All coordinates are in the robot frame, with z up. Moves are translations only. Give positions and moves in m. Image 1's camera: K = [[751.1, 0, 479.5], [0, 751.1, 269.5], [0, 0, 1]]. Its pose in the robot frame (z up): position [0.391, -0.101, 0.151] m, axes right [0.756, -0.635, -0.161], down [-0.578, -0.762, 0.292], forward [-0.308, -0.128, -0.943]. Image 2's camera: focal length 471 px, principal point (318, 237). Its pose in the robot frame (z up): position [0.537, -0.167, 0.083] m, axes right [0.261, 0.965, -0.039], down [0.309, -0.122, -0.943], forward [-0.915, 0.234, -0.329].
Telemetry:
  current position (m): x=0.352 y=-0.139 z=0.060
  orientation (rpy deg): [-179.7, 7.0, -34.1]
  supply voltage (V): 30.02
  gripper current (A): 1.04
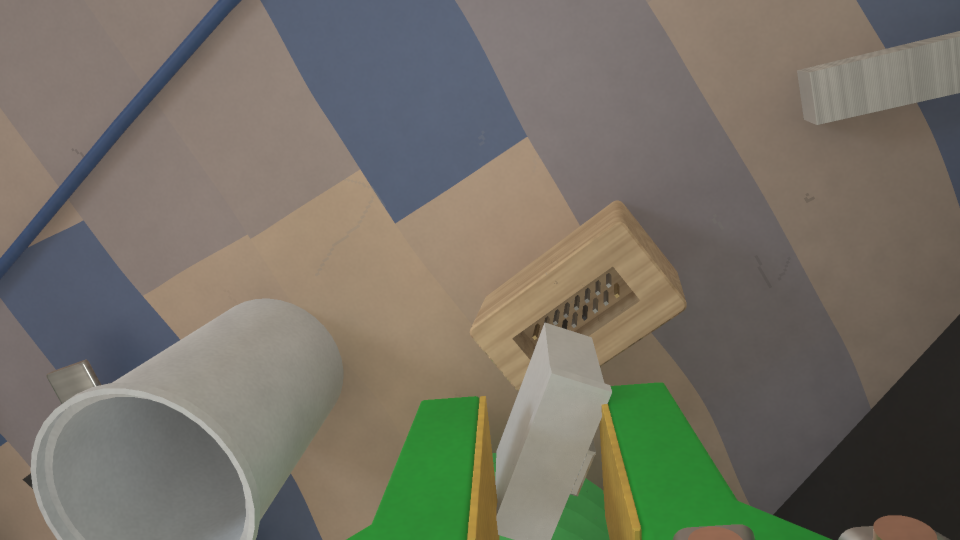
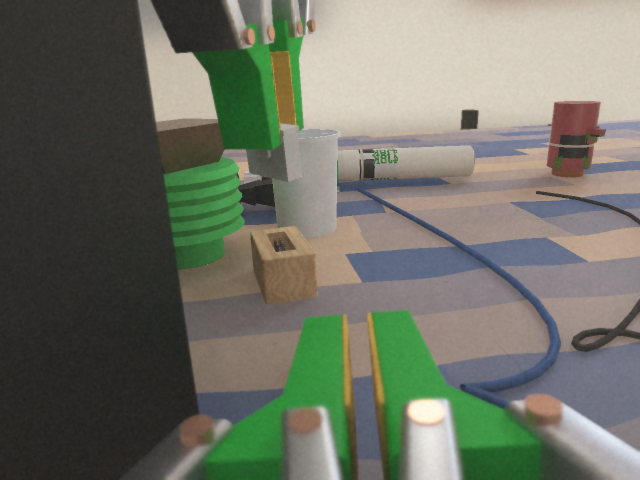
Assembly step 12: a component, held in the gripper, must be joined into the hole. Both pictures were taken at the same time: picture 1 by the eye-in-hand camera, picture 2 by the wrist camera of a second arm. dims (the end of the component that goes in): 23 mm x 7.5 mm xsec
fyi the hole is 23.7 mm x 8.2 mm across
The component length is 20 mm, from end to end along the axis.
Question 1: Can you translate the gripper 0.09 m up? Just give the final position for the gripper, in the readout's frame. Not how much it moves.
x=0.352 y=-0.139 z=0.150

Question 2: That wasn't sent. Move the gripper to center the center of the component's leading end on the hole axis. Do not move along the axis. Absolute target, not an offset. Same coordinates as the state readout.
x=0.357 y=-0.139 z=0.060
